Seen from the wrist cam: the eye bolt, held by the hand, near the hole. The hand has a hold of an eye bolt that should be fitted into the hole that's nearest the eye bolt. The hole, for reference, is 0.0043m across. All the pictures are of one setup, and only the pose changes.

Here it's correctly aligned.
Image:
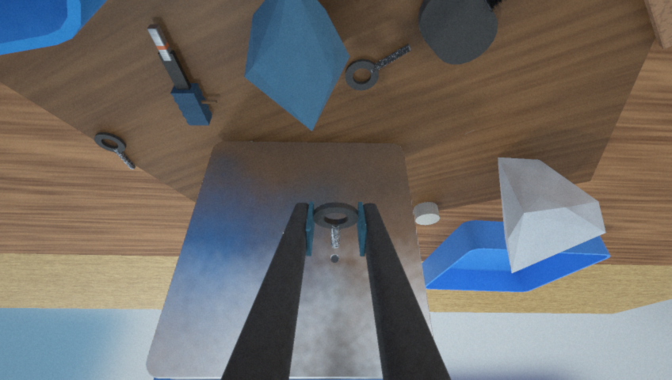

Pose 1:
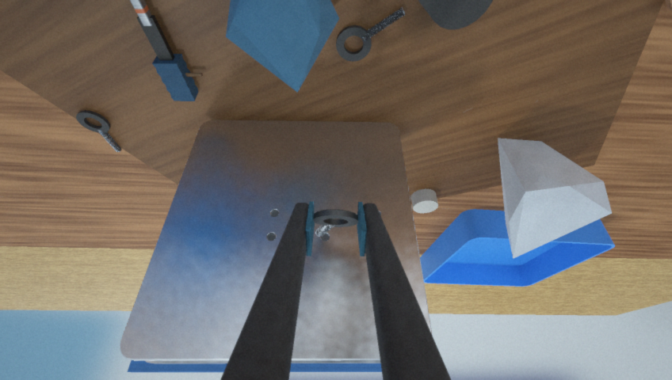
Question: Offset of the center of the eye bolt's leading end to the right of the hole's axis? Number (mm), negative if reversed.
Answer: -3

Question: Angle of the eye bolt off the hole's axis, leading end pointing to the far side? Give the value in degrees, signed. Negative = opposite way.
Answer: 15

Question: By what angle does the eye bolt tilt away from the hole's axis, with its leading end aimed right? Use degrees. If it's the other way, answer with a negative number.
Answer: -15

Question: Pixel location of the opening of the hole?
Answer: x=325, y=236

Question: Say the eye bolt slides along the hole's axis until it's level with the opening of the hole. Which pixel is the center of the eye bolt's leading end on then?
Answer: x=319, y=237

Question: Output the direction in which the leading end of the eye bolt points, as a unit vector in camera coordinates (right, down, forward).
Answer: [-0.30, 0.33, 0.90]
